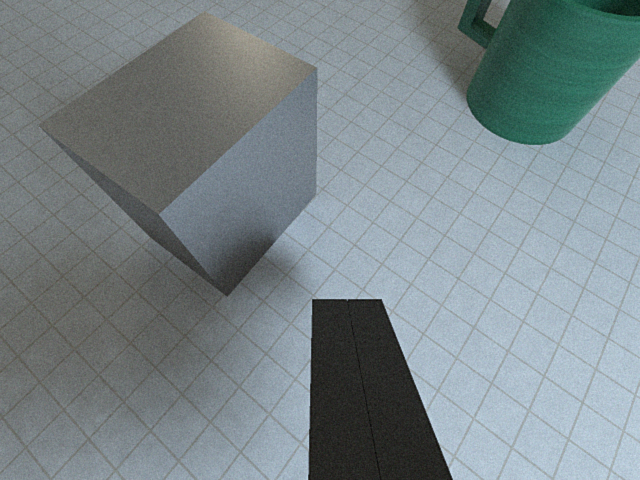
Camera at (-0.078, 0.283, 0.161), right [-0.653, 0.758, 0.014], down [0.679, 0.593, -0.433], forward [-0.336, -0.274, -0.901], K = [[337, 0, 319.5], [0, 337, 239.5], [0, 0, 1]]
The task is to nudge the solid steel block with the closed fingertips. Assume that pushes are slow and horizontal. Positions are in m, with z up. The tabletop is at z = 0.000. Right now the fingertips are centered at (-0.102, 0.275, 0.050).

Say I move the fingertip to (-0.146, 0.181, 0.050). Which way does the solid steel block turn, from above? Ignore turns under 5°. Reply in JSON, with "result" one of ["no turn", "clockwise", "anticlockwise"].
{"result": "anticlockwise"}

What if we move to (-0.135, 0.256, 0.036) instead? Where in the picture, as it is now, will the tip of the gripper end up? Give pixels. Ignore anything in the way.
(356, 239)

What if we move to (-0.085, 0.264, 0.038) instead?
(287, 345)

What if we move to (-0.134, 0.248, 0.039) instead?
(340, 227)

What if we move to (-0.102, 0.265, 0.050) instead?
(321, 302)

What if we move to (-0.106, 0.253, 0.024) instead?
(305, 295)
